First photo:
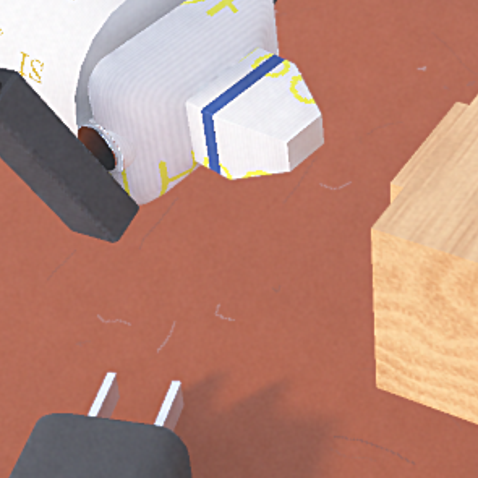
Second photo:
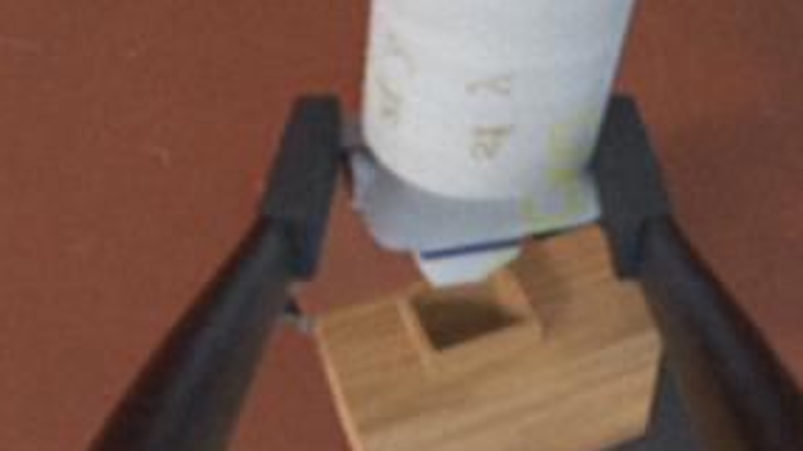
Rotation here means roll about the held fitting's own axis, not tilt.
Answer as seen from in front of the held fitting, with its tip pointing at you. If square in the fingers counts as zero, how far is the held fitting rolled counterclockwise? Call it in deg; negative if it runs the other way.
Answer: -19
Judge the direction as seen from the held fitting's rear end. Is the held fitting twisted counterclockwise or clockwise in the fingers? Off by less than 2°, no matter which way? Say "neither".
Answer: Counterclockwise
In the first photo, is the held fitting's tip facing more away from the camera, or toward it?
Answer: Toward
